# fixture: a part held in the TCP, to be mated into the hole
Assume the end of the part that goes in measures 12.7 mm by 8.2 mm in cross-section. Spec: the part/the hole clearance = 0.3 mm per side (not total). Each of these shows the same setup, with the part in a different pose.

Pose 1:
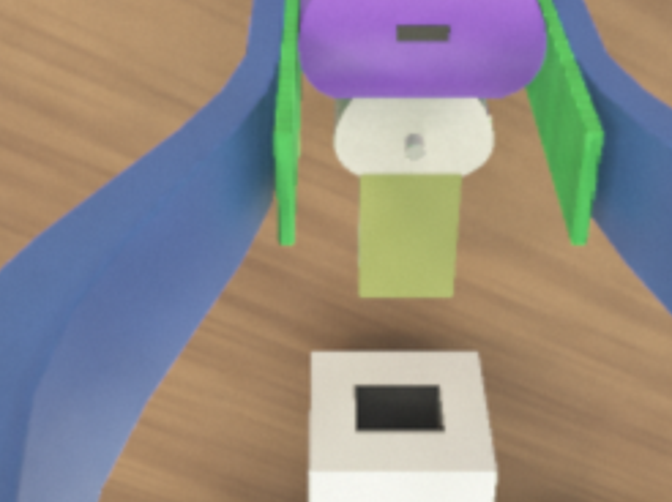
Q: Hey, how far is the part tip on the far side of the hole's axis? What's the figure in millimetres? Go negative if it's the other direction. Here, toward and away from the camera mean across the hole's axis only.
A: 0.0

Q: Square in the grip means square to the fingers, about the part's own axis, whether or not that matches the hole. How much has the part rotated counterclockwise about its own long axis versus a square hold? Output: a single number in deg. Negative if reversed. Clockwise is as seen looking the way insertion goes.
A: 0

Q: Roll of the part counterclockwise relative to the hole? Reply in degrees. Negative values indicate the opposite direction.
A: 0

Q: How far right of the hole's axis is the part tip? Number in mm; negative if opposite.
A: 0.0
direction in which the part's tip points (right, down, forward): [0.00, 0.88, 0.47]

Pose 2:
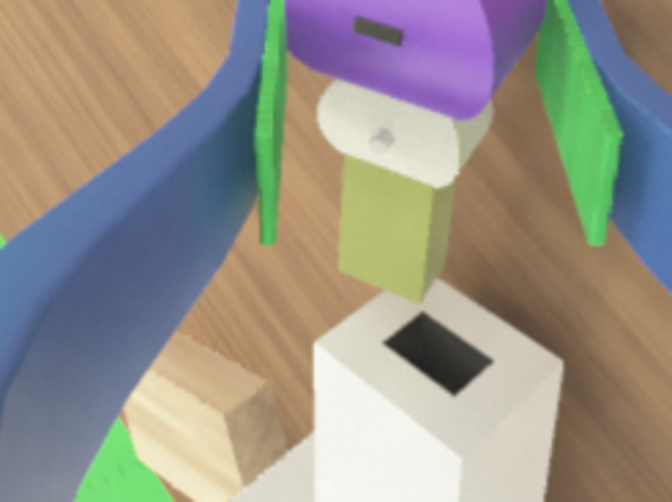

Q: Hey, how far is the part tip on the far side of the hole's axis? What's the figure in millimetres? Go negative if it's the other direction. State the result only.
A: 6.0

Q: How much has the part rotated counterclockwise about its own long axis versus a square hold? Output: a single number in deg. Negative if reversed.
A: -29

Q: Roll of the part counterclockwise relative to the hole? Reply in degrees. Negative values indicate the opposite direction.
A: 17

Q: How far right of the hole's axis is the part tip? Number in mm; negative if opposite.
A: -7.0
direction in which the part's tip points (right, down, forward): [-0.04, 0.86, 0.51]
